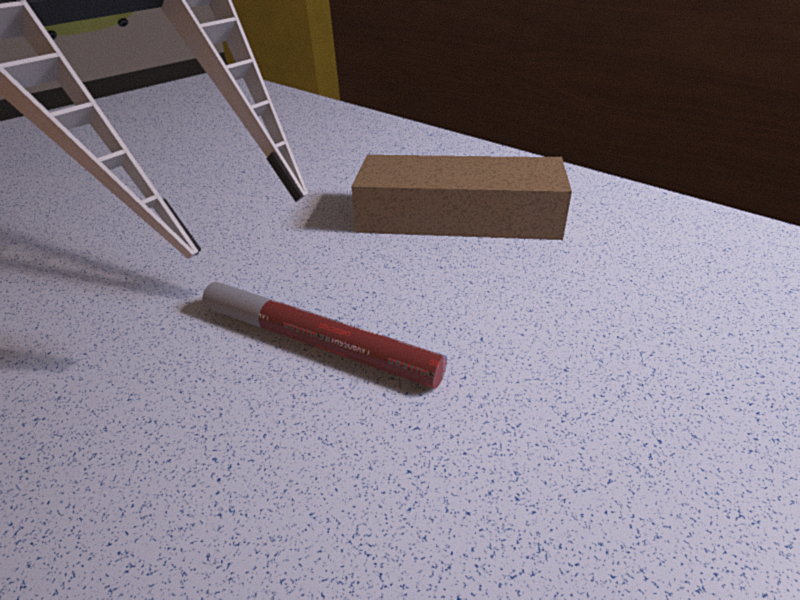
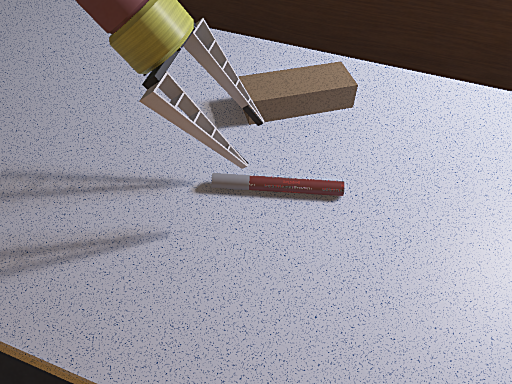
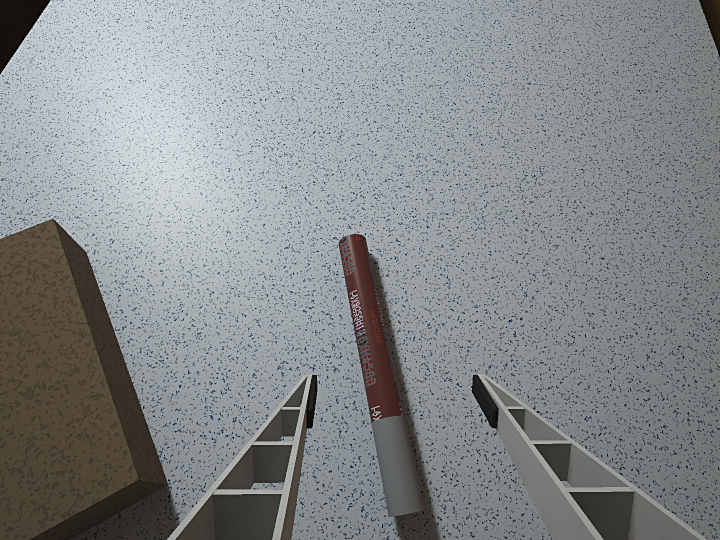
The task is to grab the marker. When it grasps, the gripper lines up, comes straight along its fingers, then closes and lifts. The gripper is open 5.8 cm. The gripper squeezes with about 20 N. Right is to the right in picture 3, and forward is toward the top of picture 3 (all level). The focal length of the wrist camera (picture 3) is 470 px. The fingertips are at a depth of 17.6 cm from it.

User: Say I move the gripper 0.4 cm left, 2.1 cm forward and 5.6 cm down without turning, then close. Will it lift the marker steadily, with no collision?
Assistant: Yes.

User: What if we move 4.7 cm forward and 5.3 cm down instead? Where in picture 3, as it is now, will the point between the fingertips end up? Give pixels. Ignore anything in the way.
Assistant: (382, 318)

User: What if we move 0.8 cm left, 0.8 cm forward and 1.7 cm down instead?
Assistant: (370, 375)

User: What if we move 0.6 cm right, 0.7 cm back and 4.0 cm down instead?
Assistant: (400, 421)
